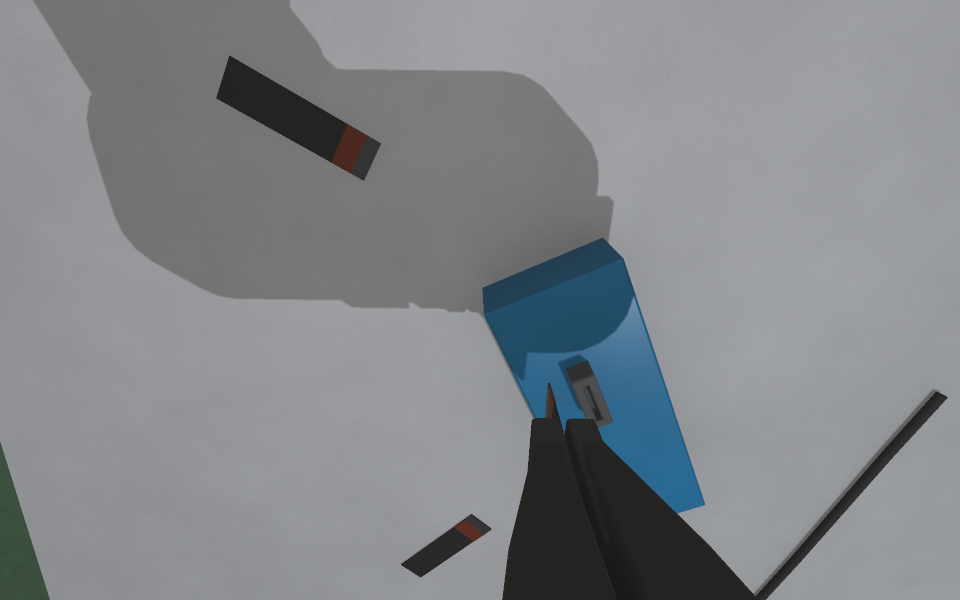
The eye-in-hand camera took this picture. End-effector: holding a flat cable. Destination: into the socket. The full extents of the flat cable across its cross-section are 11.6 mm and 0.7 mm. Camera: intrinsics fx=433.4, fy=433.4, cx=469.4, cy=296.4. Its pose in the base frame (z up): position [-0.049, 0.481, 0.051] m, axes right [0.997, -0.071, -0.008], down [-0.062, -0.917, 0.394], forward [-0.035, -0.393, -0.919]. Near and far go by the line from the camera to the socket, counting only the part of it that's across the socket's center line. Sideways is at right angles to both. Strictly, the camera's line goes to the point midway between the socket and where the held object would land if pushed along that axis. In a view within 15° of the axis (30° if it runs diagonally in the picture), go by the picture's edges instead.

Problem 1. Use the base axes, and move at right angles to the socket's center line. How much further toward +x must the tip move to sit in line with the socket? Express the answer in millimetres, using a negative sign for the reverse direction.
+13.4

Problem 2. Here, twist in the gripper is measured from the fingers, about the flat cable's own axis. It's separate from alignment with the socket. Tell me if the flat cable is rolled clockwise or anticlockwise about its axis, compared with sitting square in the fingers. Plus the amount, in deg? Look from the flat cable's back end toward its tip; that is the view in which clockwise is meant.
0°

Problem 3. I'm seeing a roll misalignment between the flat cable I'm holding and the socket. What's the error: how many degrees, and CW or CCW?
25° CW

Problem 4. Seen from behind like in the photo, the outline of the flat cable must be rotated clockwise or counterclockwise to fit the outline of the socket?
counterclockwise

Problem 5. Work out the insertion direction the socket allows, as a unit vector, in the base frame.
[0.00, 0.00, -1.00]

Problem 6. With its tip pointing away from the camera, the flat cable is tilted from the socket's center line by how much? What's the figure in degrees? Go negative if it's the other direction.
+8

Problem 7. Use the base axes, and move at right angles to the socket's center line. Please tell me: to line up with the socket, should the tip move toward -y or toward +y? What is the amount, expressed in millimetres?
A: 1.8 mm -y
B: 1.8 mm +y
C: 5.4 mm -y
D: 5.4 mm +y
C

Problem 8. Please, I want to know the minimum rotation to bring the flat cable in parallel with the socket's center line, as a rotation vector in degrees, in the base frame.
[8, 1, 0]

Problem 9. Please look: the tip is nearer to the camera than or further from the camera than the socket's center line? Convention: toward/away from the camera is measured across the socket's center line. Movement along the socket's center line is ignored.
Nearer

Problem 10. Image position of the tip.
[547, 403]

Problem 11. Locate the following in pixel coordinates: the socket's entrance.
[593, 404]

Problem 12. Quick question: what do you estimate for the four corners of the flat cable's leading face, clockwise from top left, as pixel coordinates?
[547, 383], [550, 383], [547, 423], [544, 423]

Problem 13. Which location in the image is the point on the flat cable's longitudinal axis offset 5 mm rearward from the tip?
[550, 413]

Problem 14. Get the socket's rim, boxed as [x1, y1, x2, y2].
[582, 385, 602, 421]

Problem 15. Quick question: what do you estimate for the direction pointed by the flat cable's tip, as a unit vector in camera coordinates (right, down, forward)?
[0.04, -0.27, 0.96]

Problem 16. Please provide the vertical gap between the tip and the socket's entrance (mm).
5.7 mm

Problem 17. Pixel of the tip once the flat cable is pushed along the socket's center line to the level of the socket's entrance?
[544, 390]
